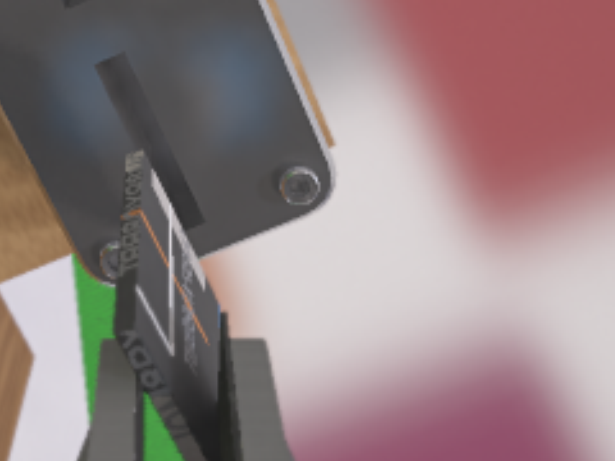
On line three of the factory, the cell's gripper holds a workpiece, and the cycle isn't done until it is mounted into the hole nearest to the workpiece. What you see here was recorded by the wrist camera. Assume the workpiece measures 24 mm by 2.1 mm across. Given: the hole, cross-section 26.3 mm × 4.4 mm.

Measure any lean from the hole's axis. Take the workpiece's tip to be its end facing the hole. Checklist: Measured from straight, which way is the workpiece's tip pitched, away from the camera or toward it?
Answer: The tip is pitched 6° toward the camera.
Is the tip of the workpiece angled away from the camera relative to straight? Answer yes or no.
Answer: no
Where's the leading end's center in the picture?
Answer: [175, 232]
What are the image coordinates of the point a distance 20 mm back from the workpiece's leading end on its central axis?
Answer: [177, 341]
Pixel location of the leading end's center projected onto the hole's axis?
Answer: [151, 182]
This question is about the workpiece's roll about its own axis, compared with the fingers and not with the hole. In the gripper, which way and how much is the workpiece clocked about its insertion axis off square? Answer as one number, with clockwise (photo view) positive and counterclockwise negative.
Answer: -23°
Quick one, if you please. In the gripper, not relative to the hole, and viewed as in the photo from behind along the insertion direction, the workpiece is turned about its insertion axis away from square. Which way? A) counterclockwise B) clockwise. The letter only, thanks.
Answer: A
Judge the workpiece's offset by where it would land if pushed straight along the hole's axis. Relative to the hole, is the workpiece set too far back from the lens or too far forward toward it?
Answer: Too far back from the lens, 6.6 mm.
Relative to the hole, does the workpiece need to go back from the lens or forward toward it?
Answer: Forward toward the lens, 6.6 mm.
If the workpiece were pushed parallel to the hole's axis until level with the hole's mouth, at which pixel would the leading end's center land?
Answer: [173, 191]
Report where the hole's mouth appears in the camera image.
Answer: [151, 146]
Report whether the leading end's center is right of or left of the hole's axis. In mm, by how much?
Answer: 2.7 mm right
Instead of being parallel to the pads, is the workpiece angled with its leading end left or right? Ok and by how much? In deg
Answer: 0 deg
